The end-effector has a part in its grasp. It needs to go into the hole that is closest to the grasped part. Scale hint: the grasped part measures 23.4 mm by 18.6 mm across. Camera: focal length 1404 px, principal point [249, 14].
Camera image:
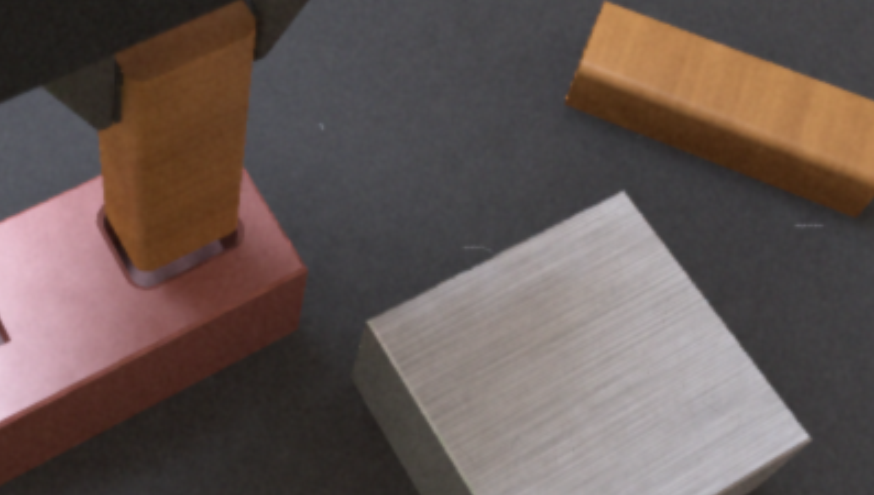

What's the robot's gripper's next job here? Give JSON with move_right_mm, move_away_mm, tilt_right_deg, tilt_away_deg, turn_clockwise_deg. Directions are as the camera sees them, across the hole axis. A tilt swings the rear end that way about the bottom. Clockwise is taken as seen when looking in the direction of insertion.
{"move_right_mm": -0.2, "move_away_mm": -0.1, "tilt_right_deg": 0, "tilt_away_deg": 0, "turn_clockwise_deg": 0}
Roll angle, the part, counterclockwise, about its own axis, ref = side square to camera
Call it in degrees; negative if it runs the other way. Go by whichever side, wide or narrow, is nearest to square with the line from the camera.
27.6
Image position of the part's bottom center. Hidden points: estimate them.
[171, 214]
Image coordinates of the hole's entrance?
[170, 225]
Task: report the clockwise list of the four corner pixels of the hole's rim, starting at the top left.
[96, 212], [199, 164], [244, 237], [139, 289]
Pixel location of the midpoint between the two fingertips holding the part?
[170, 71]
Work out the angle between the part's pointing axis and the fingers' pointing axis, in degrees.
4.7
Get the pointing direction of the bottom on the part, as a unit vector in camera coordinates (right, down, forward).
[-0.05, 0.56, 0.82]
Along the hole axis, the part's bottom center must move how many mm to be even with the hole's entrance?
4.6 mm
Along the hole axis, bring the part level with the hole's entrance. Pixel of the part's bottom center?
[171, 224]
